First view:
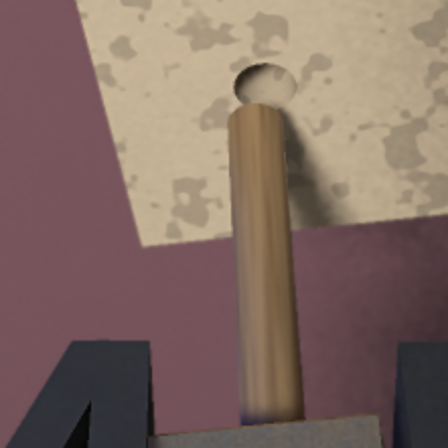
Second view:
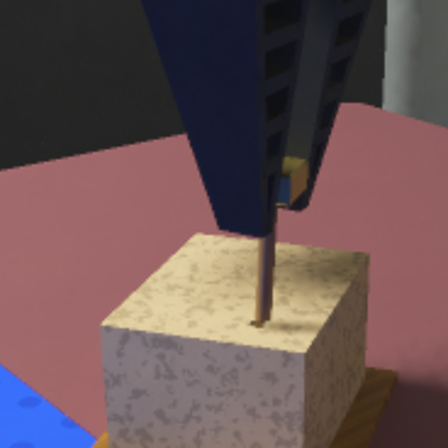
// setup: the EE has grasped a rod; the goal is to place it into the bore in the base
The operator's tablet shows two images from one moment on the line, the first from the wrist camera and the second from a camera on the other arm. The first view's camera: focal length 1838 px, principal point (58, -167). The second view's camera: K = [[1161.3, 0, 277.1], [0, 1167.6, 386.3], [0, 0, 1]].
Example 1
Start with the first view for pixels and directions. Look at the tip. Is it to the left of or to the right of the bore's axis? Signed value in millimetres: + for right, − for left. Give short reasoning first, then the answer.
Tip at (255, 120), bore at (265, 87)
Gap along the axis ≈ 2.0 mm
Pushed straight in, it lands at (254, 102)
Its miss has a component of 11.4 px left
Scale that way ≈ 12.96 px/mm
Offset = 11.4 / 12.96 = 0.9 mm
Answer: -0.9
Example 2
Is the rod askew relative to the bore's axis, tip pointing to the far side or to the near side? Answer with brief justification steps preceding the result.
If it were straight, the rod would be seen about 42° from end-on
It's seen about 45° from end-on
Its rear end leans 45 - 42 = 3° to the far side, so its tip points to the near side
Answer: Near side
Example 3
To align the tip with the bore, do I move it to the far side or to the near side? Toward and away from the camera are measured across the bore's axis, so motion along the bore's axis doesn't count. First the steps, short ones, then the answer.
The first view: tip at (255, 120), bore at (265, 87)
The second view: tip at (263, 318), bore at (259, 323)
Let g be the gap along the axis, d the offset away from the first view's camera, and s the offset to the right in the first view
s ≈ -0.9 mm
In the first view it looks 2.5 mm out along the axis: 0.66 g + 0.75 d = 2.5
In the second view it looks 1.3 mm out along the axis: 0.91 g - 0.18 d + 0.38 s = 1.3
Solving: g = 2.1 mm, d = 1.5 mm
Answer: Near side
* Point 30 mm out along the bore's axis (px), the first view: (279, 400)
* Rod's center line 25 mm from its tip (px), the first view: (271, 391)
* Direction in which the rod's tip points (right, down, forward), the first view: [0.04, -0.59, 0.81]
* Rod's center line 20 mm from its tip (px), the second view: (267, 243)
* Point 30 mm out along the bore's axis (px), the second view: (258, 209)
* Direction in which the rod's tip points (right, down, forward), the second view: [-0.05, 0.88, 0.47]
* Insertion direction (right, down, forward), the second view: [0.00, 0.89, 0.46]
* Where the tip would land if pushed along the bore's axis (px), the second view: (263, 326)
